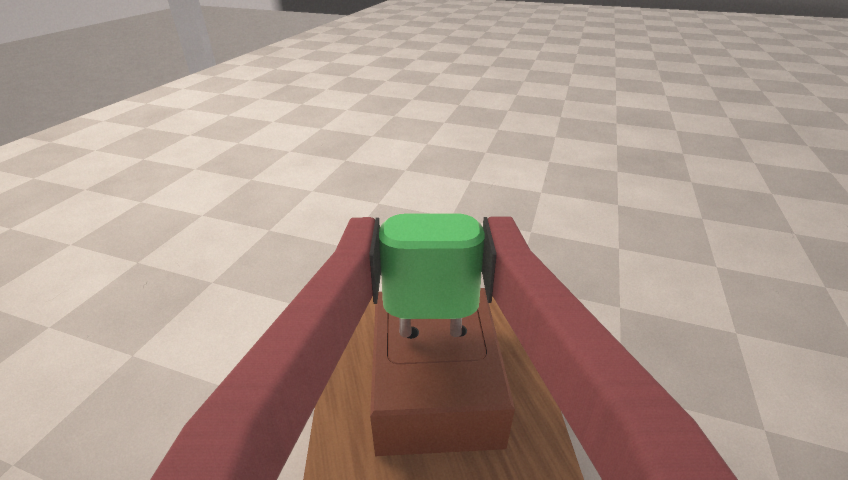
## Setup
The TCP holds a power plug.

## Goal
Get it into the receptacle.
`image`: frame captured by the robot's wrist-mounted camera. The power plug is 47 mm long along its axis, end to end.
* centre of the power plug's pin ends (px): [430, 334]
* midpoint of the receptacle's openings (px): [435, 331]
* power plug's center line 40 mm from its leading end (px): [431, 244]
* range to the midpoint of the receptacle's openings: 17.8 cm
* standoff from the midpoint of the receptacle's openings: 3.9 mm
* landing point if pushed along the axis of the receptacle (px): [430, 341]
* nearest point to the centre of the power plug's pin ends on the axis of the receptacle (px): [435, 324]

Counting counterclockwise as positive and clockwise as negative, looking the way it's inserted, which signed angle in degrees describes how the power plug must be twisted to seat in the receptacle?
2.8°

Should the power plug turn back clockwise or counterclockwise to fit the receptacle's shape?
counterclockwise

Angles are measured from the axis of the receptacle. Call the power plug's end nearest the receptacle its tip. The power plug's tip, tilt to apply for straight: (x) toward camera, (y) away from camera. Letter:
y

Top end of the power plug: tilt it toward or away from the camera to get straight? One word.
toward

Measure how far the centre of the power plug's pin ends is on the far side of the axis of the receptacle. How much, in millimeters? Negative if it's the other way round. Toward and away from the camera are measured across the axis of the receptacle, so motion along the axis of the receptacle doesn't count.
-4.9

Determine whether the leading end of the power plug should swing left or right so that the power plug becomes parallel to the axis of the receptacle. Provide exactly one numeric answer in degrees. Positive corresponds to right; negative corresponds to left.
-0.2
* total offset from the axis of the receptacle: 5.2 mm
